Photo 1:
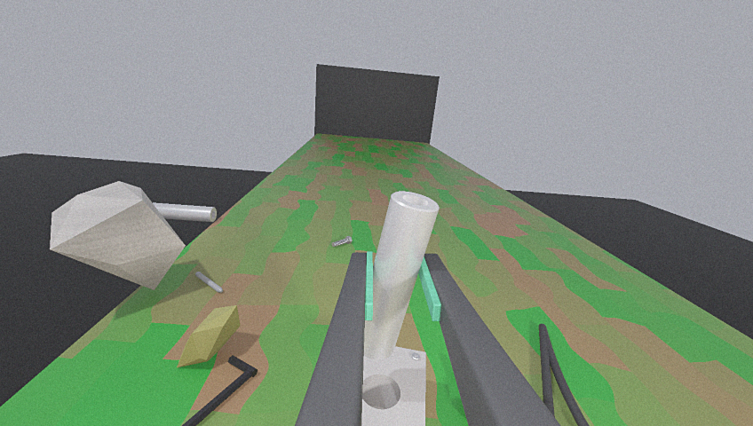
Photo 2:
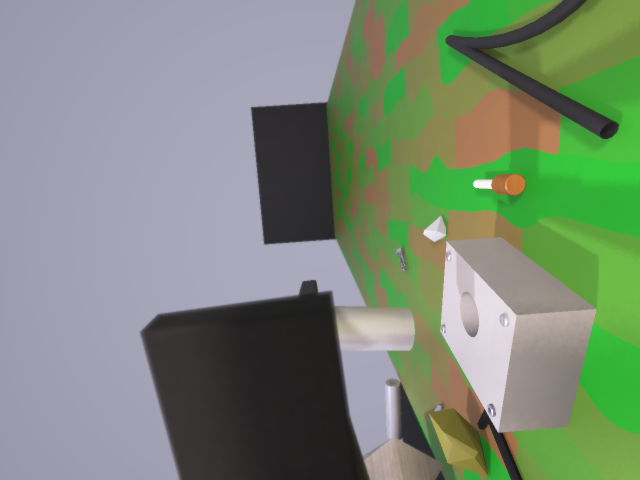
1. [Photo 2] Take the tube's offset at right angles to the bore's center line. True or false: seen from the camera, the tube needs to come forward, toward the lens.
True
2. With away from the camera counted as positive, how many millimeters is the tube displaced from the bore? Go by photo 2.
3.5 mm
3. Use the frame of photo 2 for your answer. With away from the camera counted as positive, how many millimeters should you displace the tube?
-3.5 mm
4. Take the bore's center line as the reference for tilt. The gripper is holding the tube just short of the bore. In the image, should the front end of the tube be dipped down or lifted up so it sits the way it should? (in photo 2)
up
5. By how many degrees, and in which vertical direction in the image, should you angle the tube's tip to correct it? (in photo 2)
5° up
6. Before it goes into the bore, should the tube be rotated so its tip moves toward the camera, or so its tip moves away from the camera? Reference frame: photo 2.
It should be rotated so its tip moves toward the camera.
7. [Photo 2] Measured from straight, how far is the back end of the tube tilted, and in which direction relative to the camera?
6°, toward the camera
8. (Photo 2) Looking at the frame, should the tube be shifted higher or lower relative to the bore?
Higher
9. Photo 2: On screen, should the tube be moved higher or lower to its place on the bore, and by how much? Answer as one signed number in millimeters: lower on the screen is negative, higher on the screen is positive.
+4.1 mm
